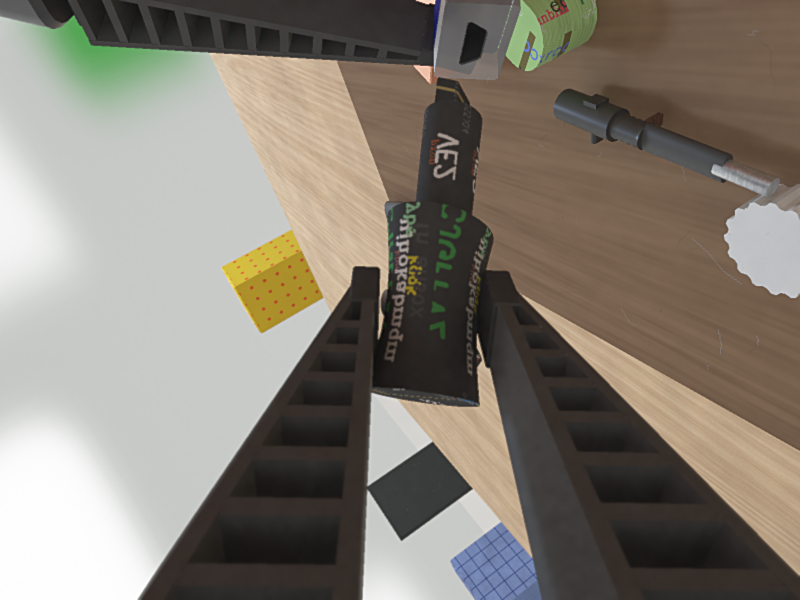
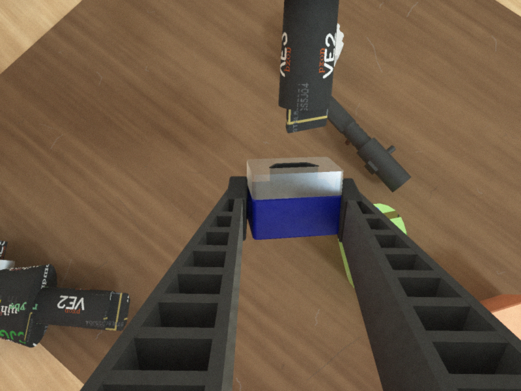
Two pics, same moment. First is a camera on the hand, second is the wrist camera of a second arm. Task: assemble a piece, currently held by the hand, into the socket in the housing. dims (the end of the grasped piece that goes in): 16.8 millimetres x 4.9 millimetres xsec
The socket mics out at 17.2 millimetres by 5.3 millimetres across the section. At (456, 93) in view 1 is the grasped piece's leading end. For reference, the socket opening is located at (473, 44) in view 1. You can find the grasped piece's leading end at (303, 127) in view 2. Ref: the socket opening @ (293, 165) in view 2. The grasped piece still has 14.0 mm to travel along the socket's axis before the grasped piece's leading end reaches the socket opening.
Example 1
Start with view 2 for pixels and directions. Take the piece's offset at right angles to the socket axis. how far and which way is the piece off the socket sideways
3.0 mm right

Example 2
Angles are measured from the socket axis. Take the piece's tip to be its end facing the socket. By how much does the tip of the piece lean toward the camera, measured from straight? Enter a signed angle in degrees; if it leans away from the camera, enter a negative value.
-5°

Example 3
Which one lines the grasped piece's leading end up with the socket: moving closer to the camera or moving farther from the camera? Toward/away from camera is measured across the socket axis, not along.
farther

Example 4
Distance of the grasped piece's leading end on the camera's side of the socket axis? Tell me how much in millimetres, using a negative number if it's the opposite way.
+4.0

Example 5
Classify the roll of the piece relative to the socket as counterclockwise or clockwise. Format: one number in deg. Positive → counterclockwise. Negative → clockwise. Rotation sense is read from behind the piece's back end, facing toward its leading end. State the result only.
+27

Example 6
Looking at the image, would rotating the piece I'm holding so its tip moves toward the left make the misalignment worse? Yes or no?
Yes
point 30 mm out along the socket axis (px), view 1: (474, 144)
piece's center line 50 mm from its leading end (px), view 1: (437, 268)
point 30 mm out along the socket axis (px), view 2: (295, 76)
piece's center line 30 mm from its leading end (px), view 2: (309, 29)
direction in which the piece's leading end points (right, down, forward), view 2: [-0.02, 0.90, 0.44]
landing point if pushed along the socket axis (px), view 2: (301, 168)
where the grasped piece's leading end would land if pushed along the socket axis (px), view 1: (456, 48)

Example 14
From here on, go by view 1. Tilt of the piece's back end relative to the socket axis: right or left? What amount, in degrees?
left, 5°

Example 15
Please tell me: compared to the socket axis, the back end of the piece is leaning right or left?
left
